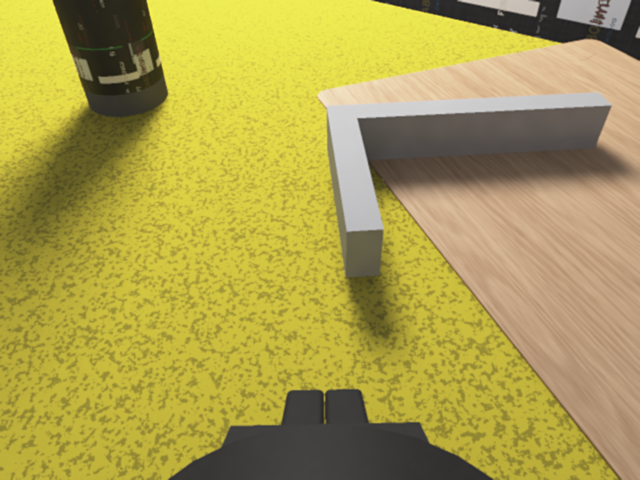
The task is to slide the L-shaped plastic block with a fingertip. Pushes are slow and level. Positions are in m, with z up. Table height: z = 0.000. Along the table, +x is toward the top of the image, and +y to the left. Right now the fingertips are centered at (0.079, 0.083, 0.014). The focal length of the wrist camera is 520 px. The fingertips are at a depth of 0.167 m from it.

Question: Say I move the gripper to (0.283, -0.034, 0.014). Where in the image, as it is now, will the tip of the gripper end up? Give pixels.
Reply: (515, 99)

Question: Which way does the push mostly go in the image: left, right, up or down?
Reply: up

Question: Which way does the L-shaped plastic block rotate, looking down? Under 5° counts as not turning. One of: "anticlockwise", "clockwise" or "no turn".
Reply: anticlockwise
